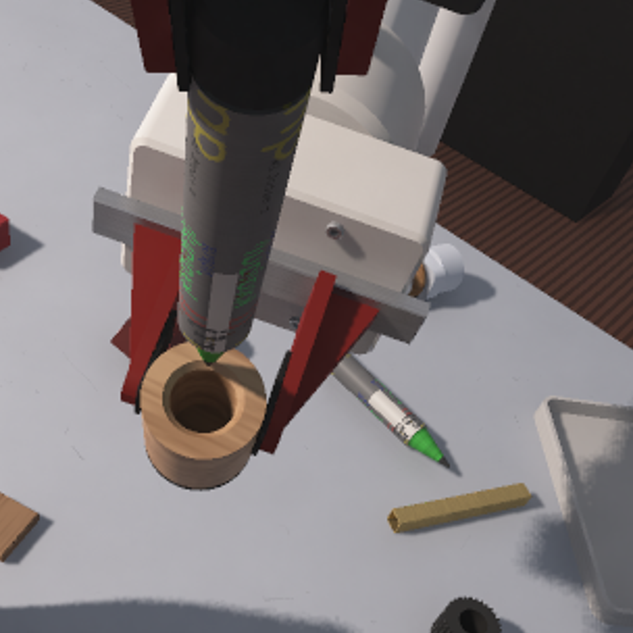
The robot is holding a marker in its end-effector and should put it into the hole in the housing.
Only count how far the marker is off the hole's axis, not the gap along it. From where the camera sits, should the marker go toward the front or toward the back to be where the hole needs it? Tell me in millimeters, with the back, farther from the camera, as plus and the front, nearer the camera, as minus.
-9.3 mm
